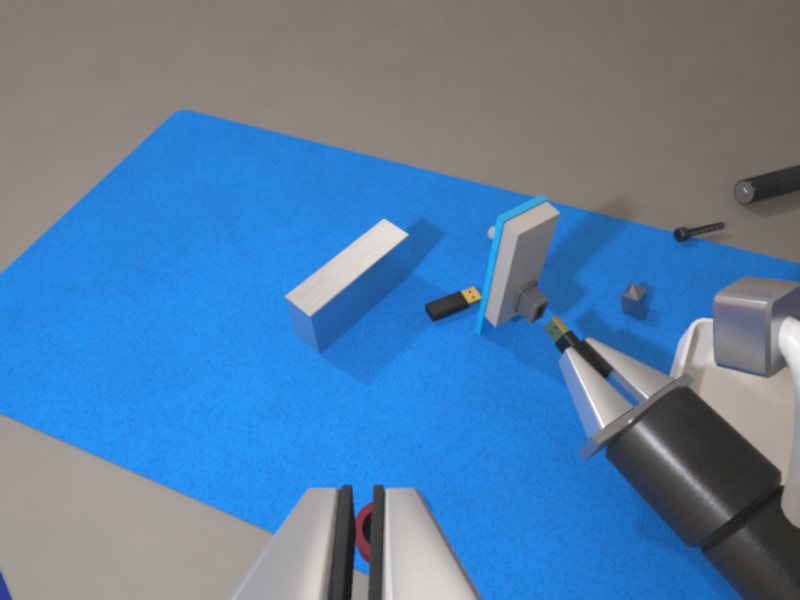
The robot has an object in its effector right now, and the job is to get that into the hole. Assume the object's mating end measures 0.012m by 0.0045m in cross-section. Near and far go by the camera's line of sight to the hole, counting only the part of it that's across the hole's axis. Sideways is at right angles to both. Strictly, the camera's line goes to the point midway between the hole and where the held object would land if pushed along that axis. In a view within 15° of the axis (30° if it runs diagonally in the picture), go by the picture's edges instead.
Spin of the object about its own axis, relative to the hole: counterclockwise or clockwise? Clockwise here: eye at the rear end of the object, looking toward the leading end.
Clockwise
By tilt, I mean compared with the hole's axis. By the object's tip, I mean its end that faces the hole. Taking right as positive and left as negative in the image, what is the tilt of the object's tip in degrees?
6°
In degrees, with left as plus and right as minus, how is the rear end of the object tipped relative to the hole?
+6°
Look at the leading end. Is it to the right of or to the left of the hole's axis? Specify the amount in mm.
Right, 0.3 mm
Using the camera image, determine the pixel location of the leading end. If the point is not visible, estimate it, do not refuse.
(550, 321)
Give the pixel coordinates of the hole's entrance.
(540, 312)
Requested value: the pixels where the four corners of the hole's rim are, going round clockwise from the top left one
(539, 308), (545, 304), (541, 316), (535, 319)
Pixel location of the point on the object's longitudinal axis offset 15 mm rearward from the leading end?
(565, 341)
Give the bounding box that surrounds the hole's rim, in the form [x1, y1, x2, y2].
[535, 304, 545, 319]
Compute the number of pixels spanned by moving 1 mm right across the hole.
1.6
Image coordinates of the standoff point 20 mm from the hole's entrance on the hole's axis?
(562, 334)
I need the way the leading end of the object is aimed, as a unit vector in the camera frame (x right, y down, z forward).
[-0.51, -0.76, 0.40]
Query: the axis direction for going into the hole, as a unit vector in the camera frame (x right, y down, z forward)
[-0.55, -0.67, 0.50]
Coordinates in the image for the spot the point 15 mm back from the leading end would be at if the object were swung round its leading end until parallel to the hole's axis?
(567, 338)
